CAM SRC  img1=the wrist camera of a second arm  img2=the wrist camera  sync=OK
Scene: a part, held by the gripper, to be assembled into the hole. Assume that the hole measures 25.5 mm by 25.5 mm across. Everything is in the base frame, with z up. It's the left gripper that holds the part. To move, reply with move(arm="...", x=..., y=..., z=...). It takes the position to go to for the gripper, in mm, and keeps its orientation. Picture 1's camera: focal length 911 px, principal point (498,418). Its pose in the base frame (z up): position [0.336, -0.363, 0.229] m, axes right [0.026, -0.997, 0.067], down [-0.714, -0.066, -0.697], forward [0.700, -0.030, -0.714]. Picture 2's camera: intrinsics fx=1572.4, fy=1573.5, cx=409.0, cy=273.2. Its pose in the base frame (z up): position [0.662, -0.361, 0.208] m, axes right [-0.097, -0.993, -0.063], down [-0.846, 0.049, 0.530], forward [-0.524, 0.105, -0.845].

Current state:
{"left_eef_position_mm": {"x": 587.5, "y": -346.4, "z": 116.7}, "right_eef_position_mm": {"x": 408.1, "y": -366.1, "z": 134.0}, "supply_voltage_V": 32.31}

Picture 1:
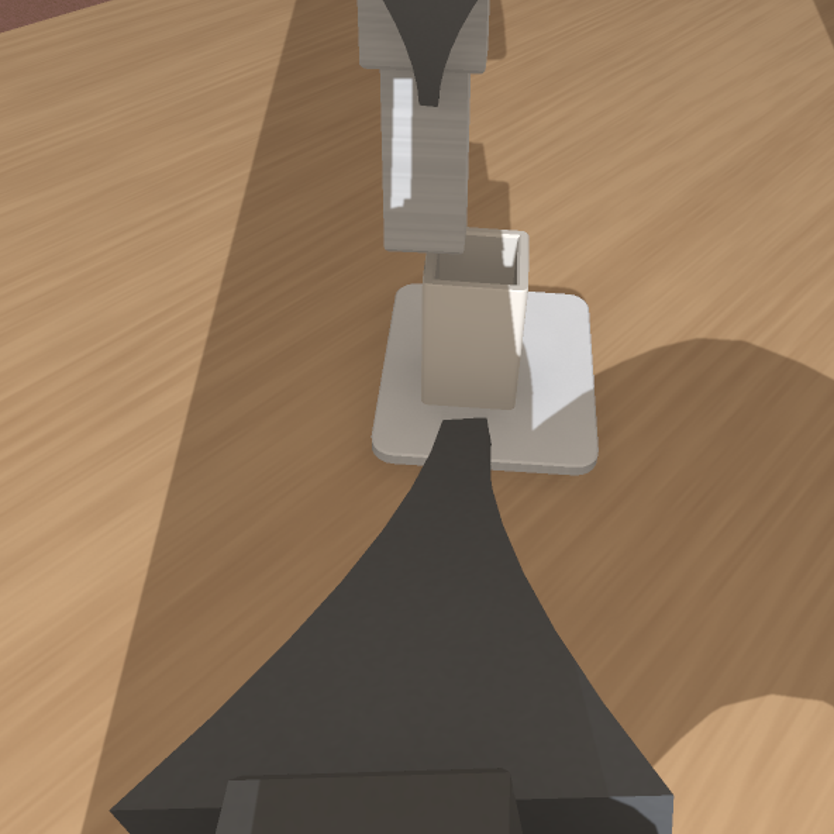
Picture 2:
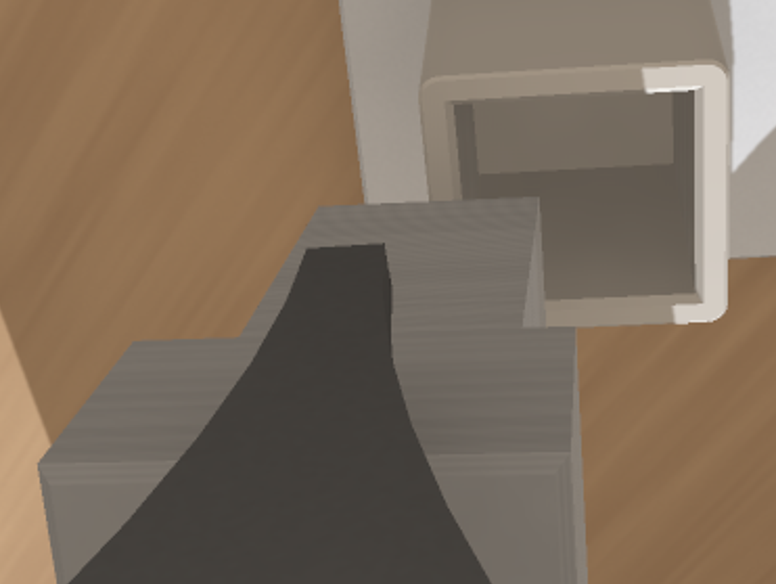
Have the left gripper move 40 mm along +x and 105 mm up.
move(arm="left", x=627.5, y=-346.4, z=221.7)
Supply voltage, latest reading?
32.31 V
